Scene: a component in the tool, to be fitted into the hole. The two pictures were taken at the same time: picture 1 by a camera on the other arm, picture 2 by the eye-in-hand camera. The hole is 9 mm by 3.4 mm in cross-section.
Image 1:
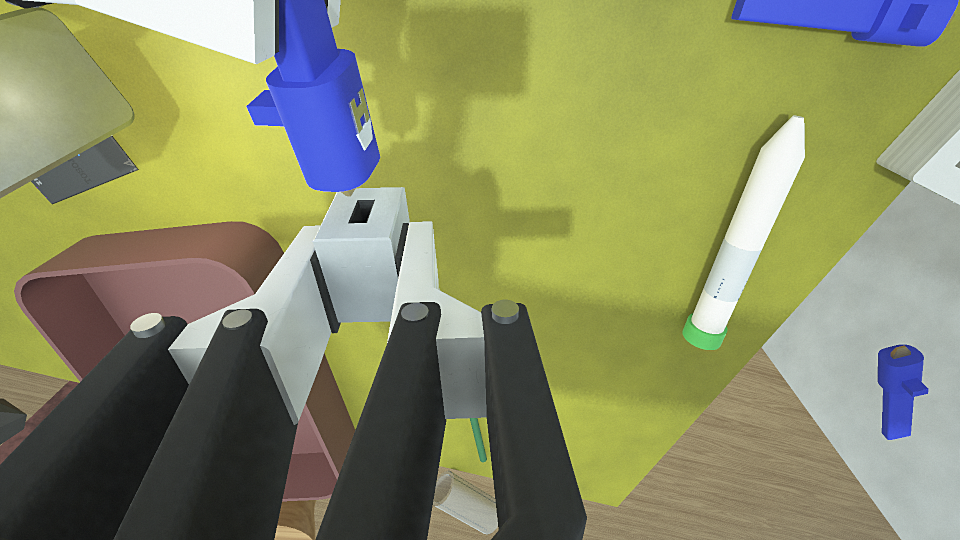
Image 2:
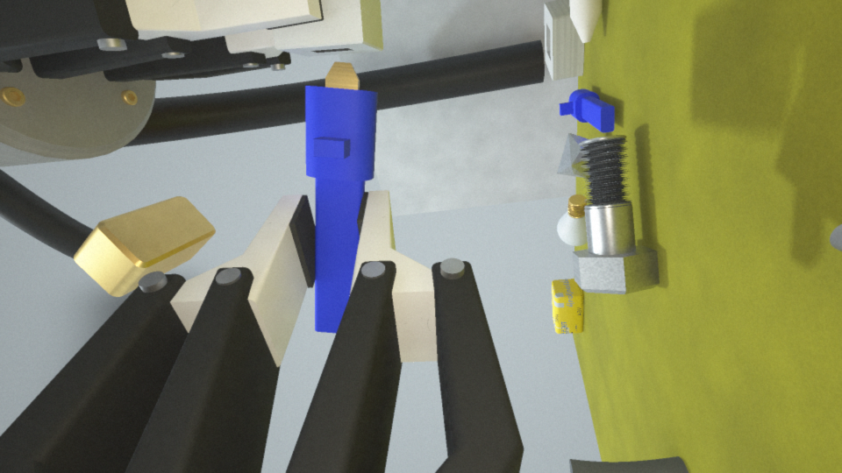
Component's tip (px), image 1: (351, 191)
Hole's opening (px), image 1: (362, 211)
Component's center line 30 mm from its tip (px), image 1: (307, 53)
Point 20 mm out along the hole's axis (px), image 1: (342, 123)
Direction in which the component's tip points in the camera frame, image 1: [0.06, 0.70, 0.71]
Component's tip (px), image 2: (343, 62)
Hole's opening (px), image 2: (332, 50)
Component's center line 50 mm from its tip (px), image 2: (339, 255)
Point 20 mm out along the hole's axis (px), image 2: (340, 133)
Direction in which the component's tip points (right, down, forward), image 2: [0.08, -0.95, -0.30]
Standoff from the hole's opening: 3.1 mm
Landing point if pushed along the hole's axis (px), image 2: (341, 48)
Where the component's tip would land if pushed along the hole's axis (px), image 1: (354, 203)
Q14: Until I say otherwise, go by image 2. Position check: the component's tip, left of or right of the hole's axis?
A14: Right
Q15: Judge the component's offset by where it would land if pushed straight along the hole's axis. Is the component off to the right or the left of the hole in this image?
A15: The right
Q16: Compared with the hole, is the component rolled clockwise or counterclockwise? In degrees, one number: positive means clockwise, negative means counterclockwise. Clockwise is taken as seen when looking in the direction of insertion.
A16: 11
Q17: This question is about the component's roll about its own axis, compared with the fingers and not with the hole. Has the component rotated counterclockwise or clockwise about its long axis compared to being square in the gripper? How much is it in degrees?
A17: 0 deg
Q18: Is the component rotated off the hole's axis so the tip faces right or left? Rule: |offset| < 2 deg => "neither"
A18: Right
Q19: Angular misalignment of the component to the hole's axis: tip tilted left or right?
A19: Right
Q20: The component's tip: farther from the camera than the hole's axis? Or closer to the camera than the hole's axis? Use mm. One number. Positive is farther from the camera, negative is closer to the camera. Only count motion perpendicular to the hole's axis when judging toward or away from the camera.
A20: -3.5
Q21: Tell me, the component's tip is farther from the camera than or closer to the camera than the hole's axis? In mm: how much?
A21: Closer, 3.5 mm
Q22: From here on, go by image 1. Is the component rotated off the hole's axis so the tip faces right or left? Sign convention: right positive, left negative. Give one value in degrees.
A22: 4
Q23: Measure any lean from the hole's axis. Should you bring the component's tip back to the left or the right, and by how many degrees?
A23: The left, 4°
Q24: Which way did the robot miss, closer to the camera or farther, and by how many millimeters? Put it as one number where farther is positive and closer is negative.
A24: +4.1 mm
